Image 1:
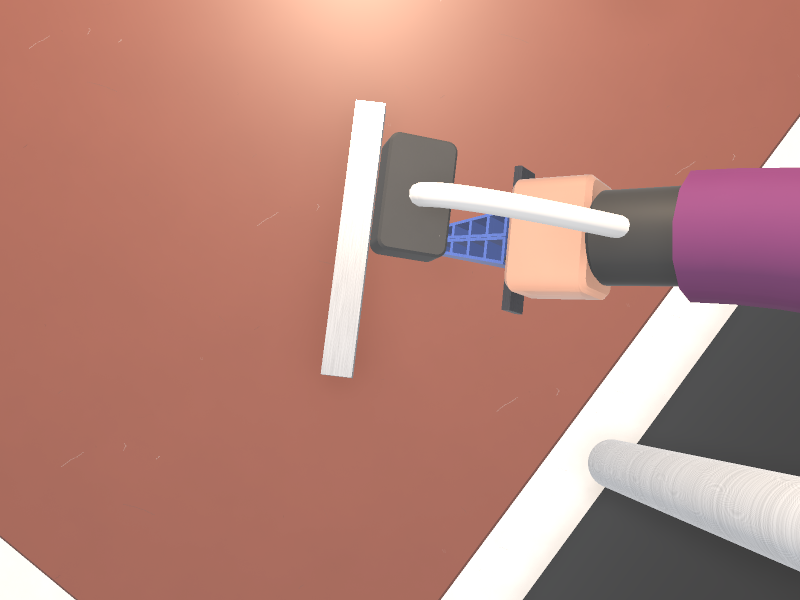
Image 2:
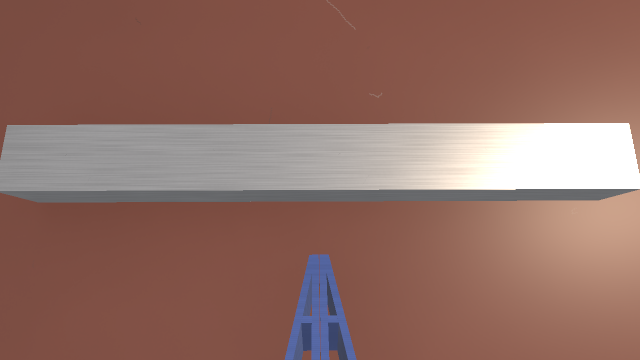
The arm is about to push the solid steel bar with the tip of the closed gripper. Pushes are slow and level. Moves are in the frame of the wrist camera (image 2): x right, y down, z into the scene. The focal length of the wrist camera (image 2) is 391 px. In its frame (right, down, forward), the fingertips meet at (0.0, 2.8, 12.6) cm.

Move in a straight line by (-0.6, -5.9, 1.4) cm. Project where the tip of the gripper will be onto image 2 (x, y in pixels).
(302, 95)

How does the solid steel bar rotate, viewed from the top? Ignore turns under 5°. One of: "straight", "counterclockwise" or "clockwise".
clockwise

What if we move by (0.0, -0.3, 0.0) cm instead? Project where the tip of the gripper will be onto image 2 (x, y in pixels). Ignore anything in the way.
(319, 258)
